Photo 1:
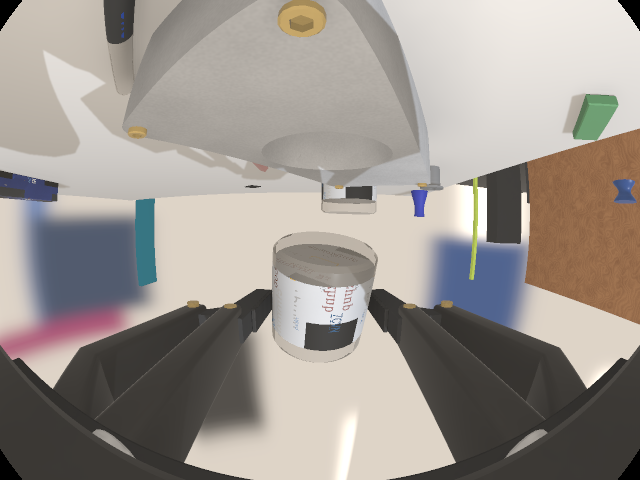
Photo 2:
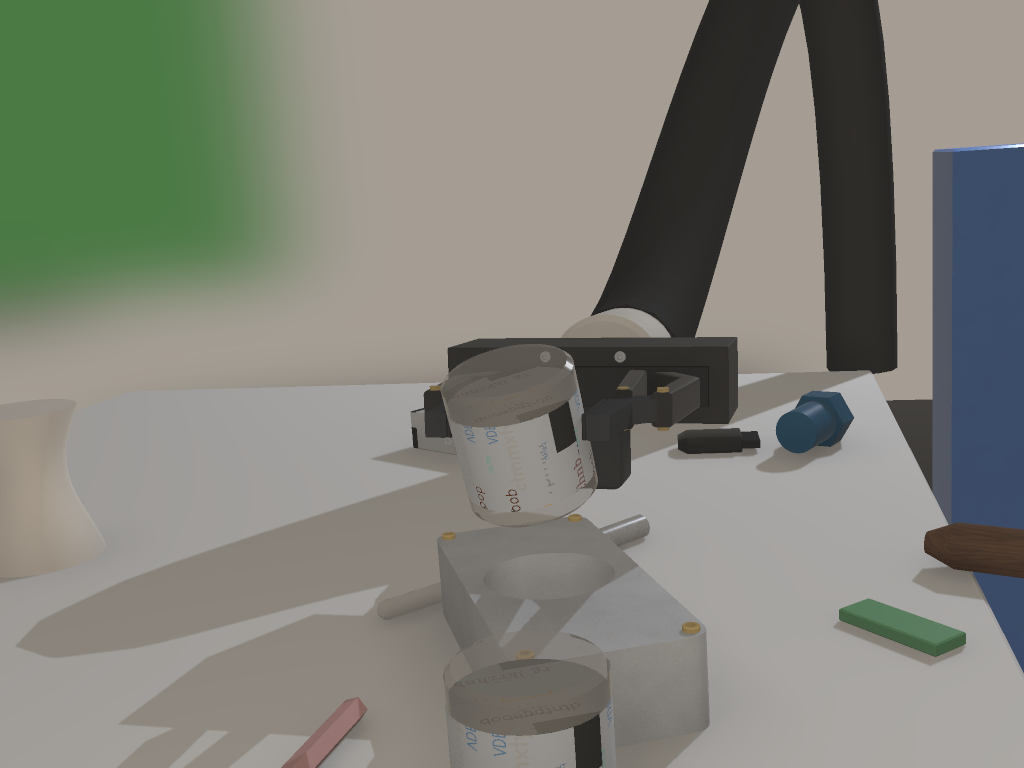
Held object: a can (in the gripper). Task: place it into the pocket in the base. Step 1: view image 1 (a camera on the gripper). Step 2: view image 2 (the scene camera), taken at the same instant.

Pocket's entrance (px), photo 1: (327, 155)
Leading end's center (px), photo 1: (326, 245)
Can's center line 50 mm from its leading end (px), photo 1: (316, 332)
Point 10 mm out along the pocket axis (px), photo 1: (326, 180)
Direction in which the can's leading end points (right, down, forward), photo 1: [0.10, -0.94, -0.31]
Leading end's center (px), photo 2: (534, 495)
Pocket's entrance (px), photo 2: (548, 574)
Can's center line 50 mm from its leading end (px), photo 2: (506, 371)
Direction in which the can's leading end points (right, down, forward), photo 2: [0.21, 0.90, 0.39]
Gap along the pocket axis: 36.6 mm
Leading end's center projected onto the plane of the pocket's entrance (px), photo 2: (541, 589)
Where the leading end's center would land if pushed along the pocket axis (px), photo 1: (328, 165)
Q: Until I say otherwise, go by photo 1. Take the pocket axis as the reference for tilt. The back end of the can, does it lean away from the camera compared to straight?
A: Yes
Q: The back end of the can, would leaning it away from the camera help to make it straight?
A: No
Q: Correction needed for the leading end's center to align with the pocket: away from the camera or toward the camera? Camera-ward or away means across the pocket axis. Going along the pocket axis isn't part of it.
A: Toward
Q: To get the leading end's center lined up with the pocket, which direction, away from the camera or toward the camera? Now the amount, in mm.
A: Toward, 15.5 mm
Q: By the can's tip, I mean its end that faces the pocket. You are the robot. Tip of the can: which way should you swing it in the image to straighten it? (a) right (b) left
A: b
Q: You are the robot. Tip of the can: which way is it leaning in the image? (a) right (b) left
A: a
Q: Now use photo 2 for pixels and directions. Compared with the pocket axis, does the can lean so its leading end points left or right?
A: Right
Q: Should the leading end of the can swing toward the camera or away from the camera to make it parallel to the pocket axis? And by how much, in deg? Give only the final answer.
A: Toward, 12.6 deg
